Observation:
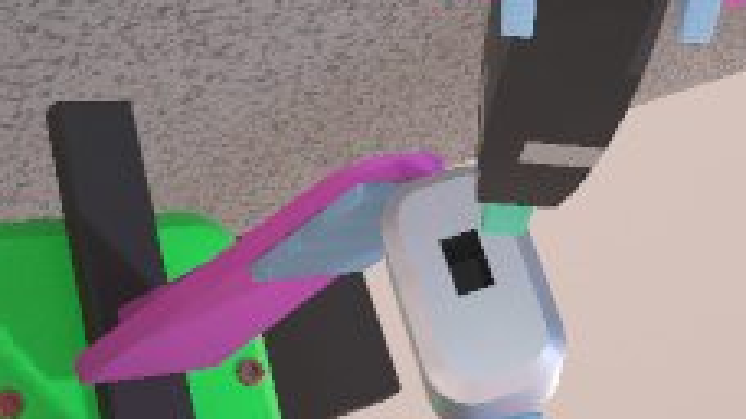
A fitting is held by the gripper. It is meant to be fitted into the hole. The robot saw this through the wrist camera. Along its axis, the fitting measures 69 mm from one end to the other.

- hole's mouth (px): [467, 262]
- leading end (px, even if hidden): [501, 206]
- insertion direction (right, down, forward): [-0.01, 0.48, 0.88]
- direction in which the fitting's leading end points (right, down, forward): [-0.13, 0.52, 0.85]
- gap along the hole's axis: 22.2 mm
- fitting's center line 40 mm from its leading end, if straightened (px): [509, 46]
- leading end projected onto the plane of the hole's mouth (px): [498, 270]
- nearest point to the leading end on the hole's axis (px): [466, 197]
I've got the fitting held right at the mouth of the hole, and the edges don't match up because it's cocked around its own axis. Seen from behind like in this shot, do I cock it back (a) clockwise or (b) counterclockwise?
b
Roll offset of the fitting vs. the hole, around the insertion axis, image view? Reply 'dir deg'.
cw 21
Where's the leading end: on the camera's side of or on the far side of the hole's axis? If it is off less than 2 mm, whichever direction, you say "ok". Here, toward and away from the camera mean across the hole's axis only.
ok
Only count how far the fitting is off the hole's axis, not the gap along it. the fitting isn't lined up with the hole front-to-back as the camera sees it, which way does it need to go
back, away from the camera
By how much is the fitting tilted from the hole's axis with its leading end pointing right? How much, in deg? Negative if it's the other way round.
-7
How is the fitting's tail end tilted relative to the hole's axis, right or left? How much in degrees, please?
right, 7 degrees
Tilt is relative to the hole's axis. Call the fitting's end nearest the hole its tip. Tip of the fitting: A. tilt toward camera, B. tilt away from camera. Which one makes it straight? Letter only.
B
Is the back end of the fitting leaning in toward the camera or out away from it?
away
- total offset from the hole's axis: 4.0 mm
